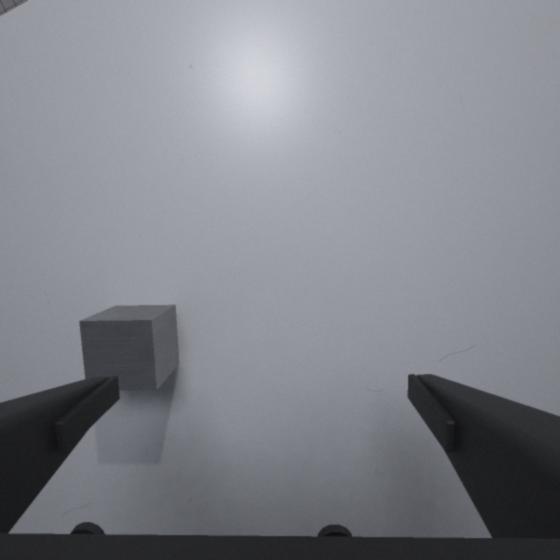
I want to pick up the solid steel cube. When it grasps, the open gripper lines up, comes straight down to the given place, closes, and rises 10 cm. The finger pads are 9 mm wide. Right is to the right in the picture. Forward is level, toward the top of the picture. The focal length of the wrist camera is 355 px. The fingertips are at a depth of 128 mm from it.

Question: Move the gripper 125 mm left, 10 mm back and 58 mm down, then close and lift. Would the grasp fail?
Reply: Yes
